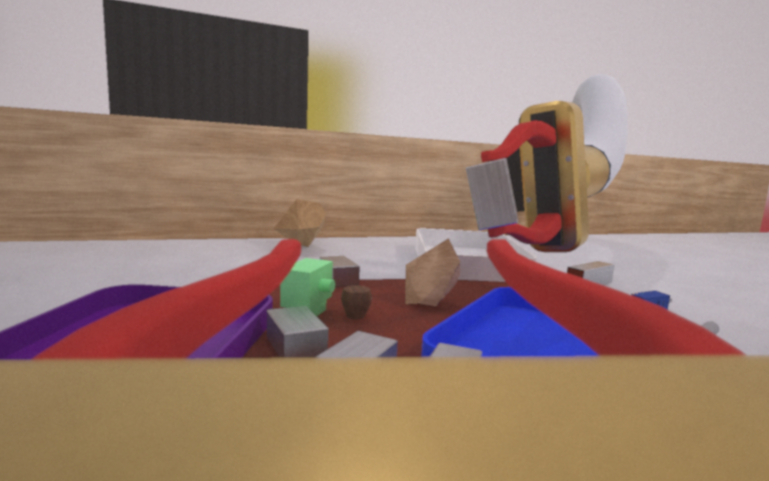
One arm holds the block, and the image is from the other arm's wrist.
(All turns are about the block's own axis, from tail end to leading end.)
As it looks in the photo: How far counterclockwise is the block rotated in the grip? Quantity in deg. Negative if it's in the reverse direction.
6
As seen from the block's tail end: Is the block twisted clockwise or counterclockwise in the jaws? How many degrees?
Clockwise, 6°
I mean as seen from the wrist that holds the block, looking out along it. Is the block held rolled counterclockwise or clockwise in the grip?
Clockwise
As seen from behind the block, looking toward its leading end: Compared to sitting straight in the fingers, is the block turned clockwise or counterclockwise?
Clockwise
